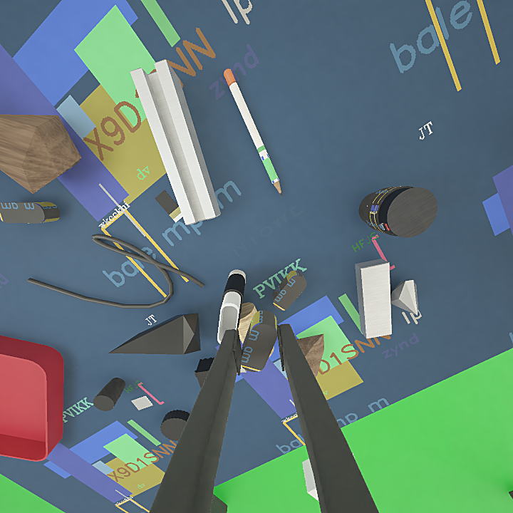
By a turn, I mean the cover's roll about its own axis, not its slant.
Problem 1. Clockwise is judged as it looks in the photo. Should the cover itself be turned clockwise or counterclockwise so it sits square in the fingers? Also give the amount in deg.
Counterclockwise, 24 degrees
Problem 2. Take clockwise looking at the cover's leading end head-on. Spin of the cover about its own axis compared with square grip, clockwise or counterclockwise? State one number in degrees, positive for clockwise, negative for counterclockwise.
-24
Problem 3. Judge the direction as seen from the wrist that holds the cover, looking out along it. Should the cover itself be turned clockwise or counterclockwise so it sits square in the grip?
Counterclockwise
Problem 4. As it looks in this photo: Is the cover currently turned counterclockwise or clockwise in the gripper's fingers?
Clockwise
